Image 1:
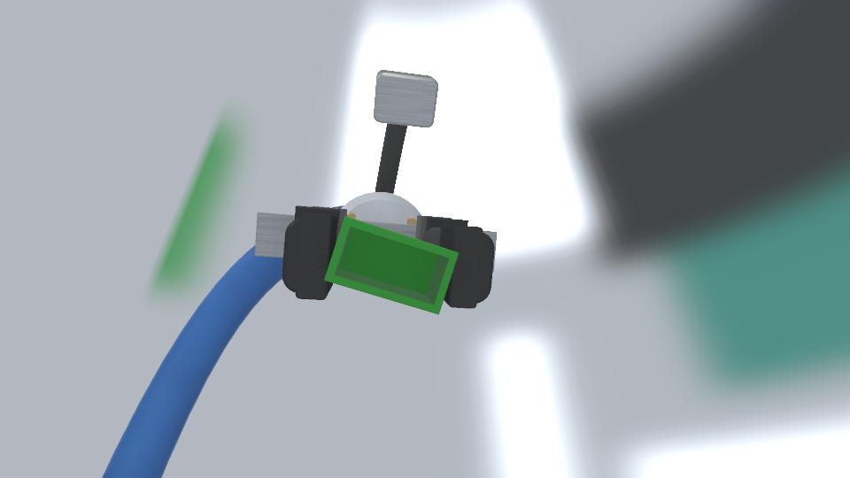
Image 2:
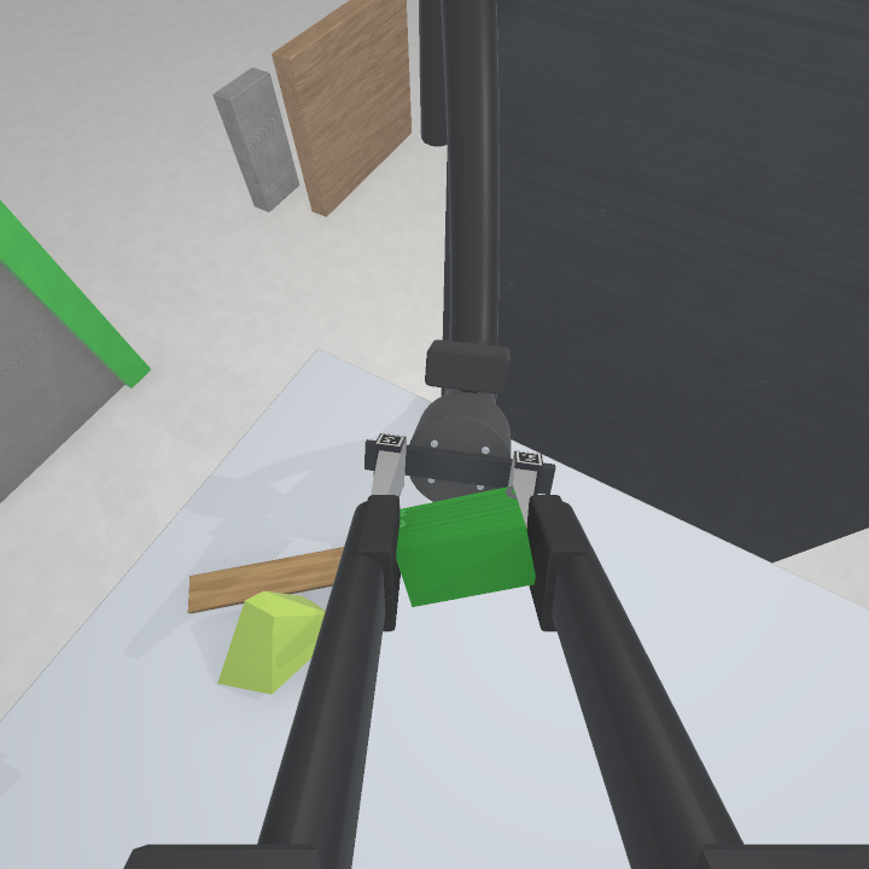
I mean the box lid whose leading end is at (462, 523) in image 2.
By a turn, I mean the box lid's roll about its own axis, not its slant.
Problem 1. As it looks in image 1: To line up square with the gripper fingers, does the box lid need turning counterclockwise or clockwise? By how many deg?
Counterclockwise, 13.4°
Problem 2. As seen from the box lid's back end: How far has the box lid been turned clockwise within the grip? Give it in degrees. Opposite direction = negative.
-13.4
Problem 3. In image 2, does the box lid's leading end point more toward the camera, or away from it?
Away
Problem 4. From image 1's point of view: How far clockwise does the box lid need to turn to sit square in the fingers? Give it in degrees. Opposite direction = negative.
-13.4
